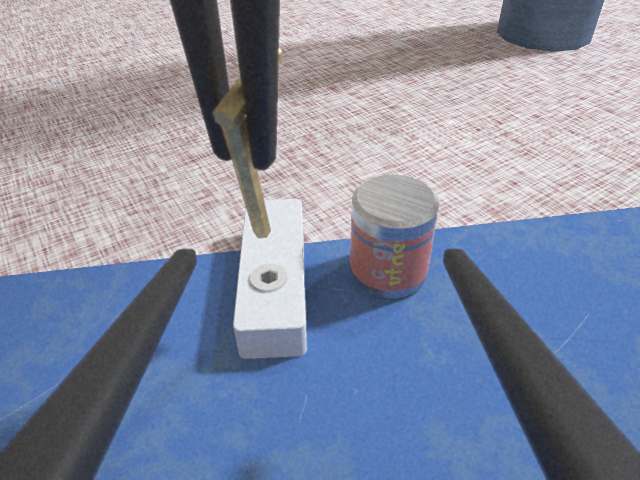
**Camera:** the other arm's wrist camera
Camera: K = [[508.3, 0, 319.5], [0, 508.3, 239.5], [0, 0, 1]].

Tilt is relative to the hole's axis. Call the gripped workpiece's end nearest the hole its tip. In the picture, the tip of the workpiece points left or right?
right
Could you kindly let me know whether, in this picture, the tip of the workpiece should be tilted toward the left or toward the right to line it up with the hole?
The tip should be tilted toward the left.
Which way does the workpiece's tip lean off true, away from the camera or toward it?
Away
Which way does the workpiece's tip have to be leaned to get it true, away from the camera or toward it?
Toward
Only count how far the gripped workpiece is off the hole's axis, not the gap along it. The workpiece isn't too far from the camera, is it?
No, it isn't.
